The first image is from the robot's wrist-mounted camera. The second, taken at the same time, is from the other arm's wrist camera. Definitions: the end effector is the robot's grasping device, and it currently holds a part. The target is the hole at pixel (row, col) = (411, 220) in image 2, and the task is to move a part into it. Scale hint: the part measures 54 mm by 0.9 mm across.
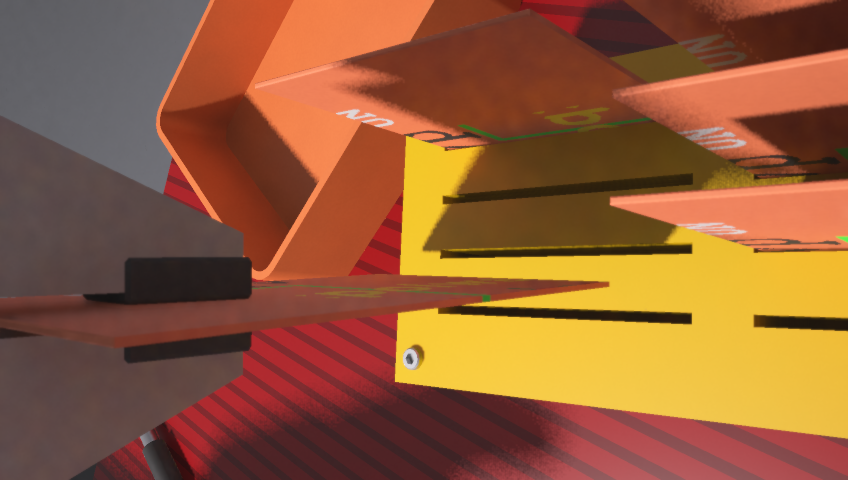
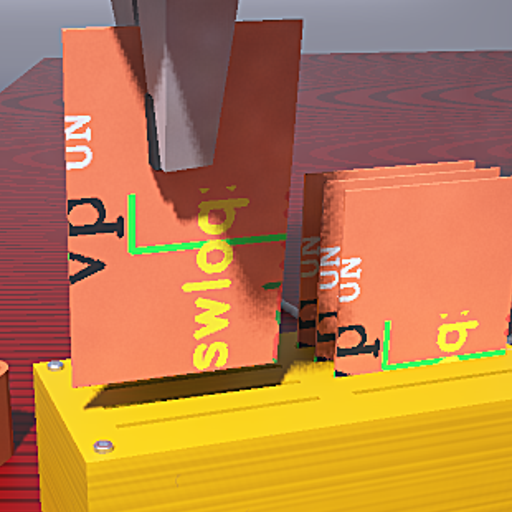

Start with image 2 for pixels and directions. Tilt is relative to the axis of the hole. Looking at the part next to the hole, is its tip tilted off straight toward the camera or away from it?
Its tip is tilted off away from the camera.
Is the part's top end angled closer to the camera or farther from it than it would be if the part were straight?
It's angled closer to the camera.
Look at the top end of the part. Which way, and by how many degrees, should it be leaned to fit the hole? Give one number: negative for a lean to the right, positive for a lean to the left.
+2°
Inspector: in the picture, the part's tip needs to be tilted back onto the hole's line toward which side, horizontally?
Right
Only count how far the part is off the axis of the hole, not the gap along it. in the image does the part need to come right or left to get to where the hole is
right
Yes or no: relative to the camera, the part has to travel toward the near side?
Yes
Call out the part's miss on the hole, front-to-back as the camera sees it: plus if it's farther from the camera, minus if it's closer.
+2.2 mm
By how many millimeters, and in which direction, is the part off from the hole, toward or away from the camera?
2.2 mm away from the camera
